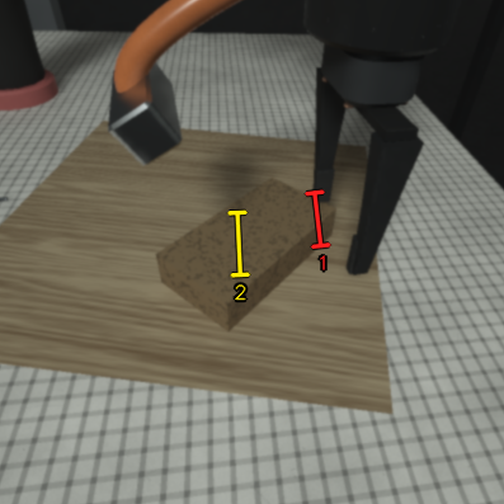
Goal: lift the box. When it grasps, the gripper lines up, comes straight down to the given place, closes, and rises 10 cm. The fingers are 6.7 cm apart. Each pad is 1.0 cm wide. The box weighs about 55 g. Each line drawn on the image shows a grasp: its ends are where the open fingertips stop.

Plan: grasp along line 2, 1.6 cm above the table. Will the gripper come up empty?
Yes.
